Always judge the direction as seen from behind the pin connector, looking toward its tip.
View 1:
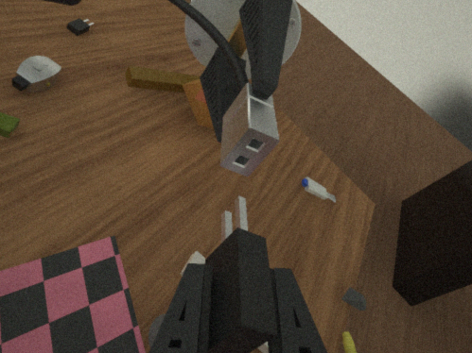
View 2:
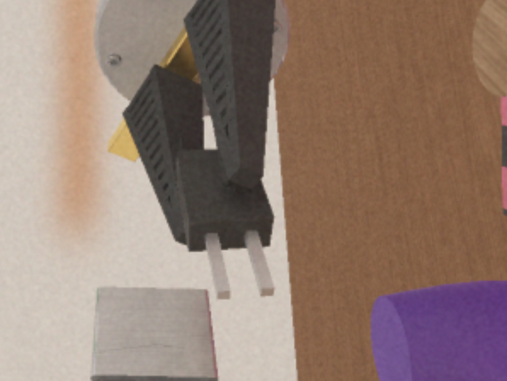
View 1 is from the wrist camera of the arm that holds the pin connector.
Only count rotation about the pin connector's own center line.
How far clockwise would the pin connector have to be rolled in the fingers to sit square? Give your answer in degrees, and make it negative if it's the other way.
-29
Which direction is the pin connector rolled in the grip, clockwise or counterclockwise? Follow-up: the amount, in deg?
Clockwise, 29°
